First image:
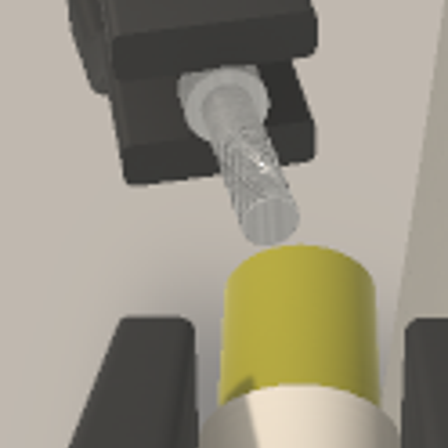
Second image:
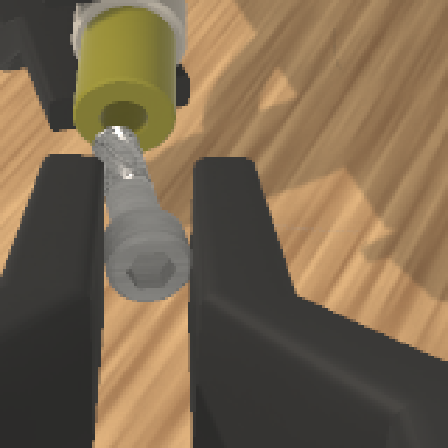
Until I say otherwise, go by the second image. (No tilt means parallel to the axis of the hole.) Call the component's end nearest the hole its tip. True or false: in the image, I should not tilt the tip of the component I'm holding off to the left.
True
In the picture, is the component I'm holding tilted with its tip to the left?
Yes
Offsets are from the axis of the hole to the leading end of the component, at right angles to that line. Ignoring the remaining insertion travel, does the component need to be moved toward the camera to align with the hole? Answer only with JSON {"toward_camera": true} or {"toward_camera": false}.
{"toward_camera": false}
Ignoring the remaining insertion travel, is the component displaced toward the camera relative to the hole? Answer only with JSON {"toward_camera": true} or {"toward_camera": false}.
{"toward_camera": true}
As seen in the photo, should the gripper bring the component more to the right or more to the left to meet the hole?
It should bring it more to the right.
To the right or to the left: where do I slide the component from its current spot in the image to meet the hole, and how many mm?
To the right, 1 mm
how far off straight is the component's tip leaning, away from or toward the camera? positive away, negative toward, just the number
+14°
